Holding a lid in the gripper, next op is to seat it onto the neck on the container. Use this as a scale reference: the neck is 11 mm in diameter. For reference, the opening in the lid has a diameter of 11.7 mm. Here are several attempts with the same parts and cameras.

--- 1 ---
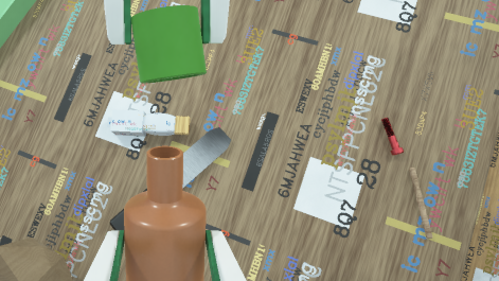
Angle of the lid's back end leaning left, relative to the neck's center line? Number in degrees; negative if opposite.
8

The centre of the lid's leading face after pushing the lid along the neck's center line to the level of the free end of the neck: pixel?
[172, 187]

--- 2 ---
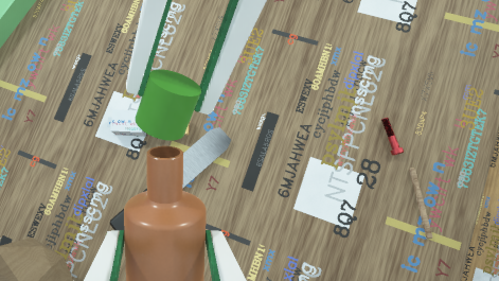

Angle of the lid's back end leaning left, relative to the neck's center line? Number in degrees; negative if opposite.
-18

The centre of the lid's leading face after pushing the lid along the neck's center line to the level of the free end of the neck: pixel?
[159, 152]

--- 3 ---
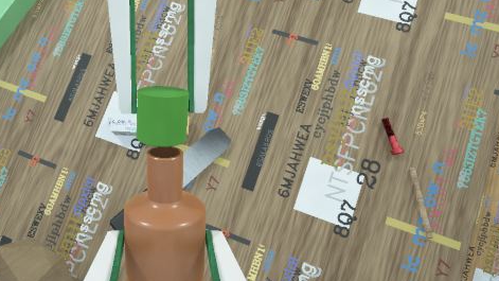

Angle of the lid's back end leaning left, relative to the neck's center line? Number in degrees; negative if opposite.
-2

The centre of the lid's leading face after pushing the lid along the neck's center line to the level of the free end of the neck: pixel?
[161, 149]
